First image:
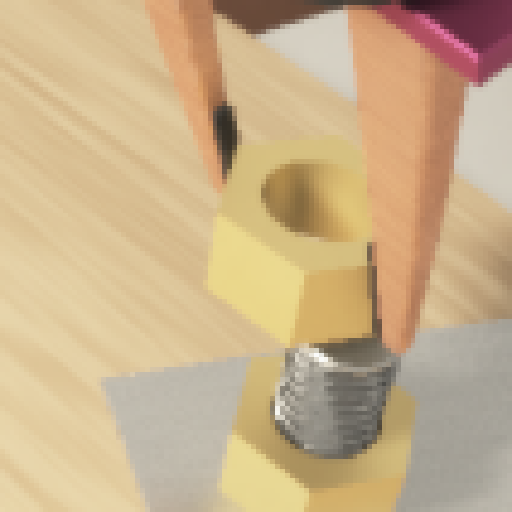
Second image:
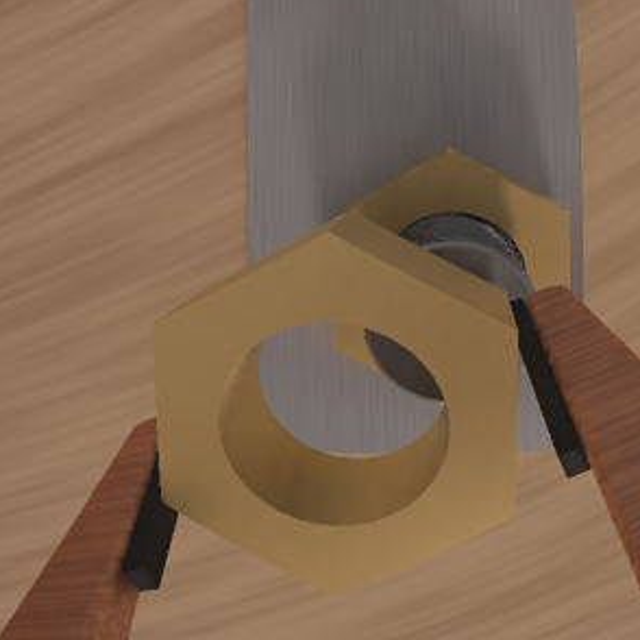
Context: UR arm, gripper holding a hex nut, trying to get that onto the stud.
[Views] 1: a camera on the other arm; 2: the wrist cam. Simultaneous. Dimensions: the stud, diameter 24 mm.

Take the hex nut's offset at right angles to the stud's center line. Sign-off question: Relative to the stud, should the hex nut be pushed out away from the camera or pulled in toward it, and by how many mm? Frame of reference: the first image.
In toward the camera, 8 mm
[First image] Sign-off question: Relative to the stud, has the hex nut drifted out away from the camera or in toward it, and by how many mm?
Out away from the camera, 8 mm
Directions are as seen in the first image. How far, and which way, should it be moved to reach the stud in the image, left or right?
11 mm right
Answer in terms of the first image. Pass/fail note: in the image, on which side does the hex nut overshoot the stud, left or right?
Left
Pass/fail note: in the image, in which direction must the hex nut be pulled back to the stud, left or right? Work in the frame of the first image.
Right
